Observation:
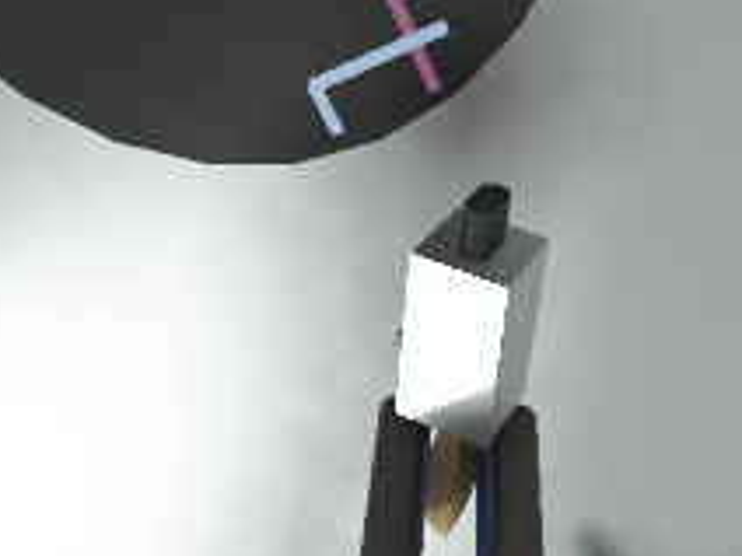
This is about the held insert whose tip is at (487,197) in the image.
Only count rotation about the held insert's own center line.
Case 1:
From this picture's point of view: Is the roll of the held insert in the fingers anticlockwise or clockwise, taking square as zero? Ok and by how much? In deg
24.8° clockwise
